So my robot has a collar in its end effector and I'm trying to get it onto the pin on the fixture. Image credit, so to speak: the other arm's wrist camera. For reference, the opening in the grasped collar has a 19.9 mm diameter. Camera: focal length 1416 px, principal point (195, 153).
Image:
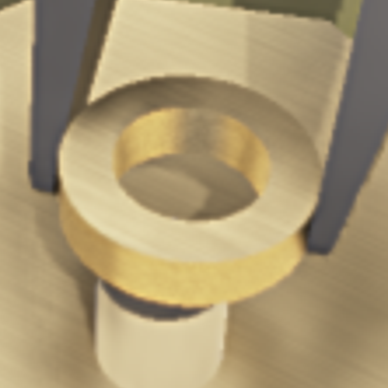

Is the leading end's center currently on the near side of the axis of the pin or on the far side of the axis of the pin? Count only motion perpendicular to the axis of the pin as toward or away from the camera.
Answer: Far side
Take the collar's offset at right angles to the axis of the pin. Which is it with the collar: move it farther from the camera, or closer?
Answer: Move it closer to the camera, 8.5 mm.
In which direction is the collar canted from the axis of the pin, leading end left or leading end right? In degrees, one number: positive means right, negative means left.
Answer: -1
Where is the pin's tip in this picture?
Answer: (164, 268)
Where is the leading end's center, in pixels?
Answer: (186, 207)
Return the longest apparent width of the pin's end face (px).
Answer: 134
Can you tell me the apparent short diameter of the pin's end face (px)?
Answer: 103
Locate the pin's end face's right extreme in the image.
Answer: (231, 272)
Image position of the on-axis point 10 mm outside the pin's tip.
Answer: (168, 214)
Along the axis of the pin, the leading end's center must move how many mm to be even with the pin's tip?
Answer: 2.2 mm
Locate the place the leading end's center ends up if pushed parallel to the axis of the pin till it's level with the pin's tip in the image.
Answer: (185, 219)
